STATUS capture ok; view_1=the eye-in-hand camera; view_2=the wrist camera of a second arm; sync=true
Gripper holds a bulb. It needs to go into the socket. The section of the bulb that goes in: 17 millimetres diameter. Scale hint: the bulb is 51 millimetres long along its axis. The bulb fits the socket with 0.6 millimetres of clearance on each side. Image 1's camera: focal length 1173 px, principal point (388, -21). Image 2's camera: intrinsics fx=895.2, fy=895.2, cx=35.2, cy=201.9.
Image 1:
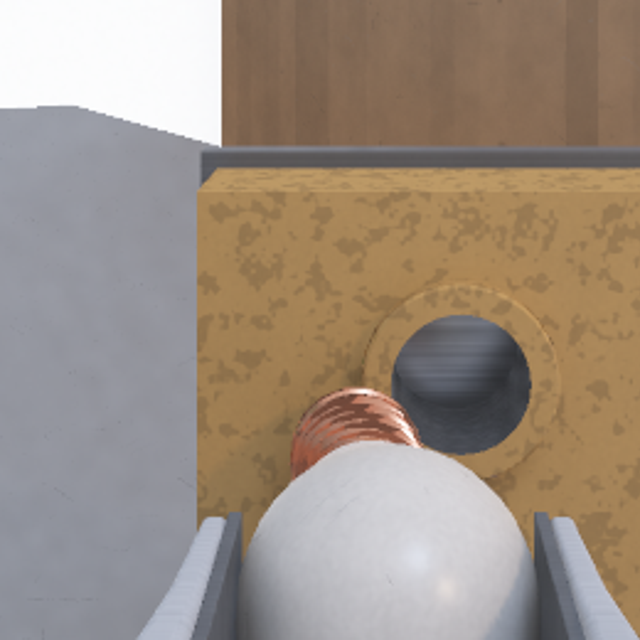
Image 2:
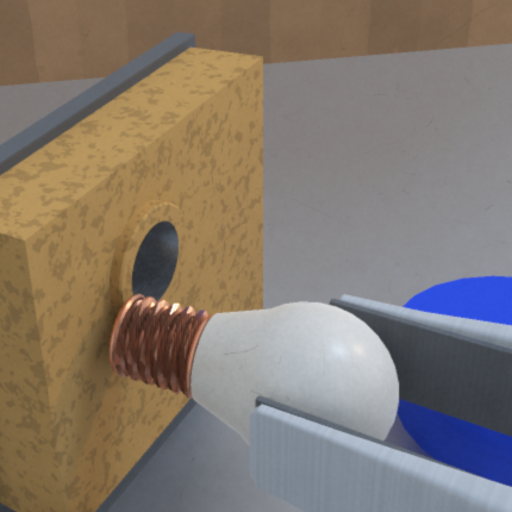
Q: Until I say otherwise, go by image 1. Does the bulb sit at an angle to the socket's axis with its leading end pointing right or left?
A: left
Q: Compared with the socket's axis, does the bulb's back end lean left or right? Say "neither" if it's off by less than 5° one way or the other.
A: right
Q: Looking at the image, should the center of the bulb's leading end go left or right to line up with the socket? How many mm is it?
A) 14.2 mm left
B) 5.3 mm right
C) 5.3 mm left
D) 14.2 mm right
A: D
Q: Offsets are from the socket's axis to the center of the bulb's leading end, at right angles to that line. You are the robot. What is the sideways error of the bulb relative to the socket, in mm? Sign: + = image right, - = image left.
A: -14.2 mm
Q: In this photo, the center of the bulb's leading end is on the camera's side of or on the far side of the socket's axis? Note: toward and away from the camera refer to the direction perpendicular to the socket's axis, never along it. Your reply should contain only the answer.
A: far side
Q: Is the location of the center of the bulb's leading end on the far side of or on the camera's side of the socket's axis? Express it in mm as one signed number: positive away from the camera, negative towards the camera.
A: 7.2
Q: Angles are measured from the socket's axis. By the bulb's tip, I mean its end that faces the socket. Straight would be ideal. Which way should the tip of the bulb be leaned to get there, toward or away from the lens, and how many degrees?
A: Away from the lens, 3°
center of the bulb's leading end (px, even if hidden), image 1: (354, 448)
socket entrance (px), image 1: (461, 384)
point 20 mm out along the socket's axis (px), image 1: (472, 446)
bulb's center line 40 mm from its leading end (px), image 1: (393, 631)
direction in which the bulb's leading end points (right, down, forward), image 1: [-0.12, -0.04, 0.99]
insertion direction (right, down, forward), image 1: [0.00, 0.00, 1.00]
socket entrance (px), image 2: (156, 264)
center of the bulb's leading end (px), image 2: (126, 333)
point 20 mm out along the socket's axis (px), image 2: (246, 291)
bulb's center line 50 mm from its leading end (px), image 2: (391, 410)
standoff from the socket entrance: 1.1 mm
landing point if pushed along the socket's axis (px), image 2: (121, 331)
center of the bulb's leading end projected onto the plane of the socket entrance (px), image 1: (354, 444)
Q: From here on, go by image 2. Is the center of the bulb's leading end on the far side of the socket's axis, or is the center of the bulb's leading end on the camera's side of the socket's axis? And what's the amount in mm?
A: camera's side, 5.3 mm
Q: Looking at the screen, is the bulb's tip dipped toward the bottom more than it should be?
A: Yes
